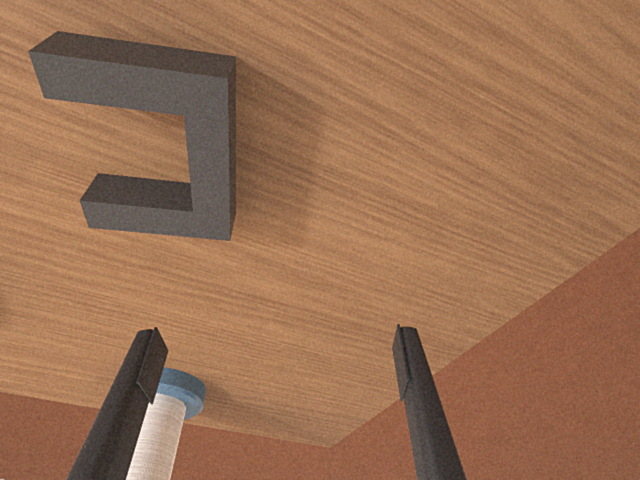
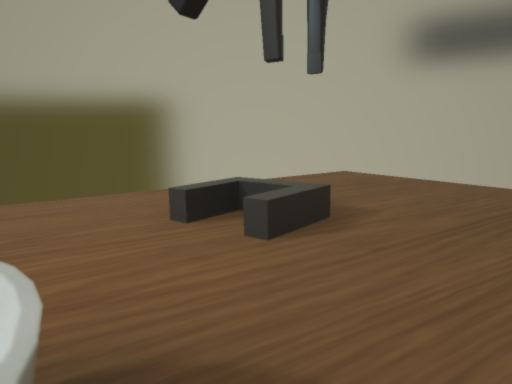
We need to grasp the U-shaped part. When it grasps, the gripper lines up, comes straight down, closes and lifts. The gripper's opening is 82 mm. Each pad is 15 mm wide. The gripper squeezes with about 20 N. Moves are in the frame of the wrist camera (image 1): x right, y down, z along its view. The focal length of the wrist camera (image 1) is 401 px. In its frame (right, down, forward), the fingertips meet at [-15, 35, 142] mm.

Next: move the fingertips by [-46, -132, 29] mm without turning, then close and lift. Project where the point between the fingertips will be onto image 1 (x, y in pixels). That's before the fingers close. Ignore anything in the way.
[177, 10]

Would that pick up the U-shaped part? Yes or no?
No

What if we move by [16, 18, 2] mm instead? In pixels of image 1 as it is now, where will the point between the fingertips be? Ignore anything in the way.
[324, 386]

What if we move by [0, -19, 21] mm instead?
[284, 278]
